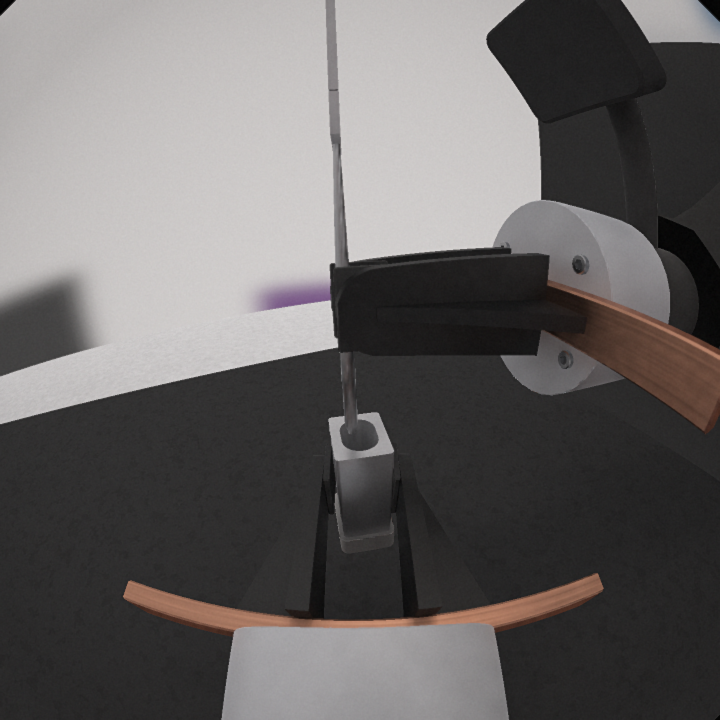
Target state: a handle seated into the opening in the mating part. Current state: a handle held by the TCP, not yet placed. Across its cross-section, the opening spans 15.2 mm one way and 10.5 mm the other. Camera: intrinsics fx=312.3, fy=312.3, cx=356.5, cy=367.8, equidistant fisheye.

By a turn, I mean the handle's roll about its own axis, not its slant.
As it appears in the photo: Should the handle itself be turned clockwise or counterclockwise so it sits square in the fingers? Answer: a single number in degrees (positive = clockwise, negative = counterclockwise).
-7
